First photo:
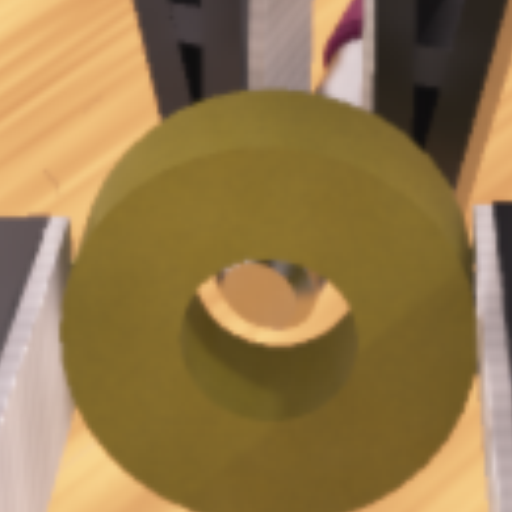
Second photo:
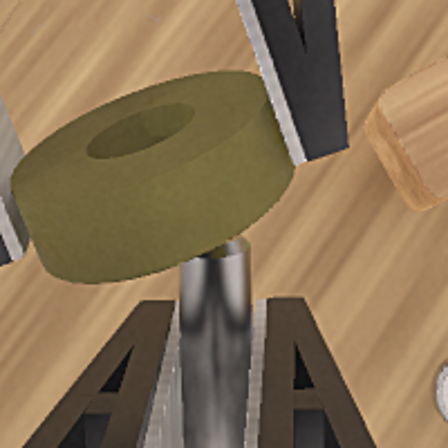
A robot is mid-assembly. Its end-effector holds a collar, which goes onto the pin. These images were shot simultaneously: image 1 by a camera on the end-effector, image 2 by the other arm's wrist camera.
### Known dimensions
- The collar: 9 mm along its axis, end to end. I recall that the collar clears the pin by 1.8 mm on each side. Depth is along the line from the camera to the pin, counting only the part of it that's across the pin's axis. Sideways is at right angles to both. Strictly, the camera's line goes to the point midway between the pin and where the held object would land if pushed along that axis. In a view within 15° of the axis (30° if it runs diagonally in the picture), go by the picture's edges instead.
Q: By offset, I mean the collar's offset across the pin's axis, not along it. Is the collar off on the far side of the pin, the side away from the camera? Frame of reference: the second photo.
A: No
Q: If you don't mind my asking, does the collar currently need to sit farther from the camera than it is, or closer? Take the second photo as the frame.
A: farther
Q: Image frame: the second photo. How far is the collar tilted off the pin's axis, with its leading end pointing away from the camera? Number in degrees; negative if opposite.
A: 8.3
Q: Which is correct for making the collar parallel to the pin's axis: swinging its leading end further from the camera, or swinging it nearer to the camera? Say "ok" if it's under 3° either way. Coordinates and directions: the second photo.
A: nearer
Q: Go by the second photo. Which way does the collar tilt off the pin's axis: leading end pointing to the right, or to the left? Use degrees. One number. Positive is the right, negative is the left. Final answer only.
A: 17.4
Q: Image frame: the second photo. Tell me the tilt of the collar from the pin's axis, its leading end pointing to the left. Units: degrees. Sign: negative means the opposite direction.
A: -17.4
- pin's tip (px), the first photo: (259, 295)
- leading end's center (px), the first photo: (276, 269)
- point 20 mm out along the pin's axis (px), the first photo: (155, 493)
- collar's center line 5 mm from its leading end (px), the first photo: (272, 308)
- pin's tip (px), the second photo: (213, 236)
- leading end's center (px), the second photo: (169, 206)
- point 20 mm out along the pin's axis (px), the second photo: (208, 61)
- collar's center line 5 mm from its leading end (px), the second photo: (153, 164)
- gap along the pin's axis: 6.0 mm
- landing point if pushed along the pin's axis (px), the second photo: (171, 261)
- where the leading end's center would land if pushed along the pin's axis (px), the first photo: (304, 217)
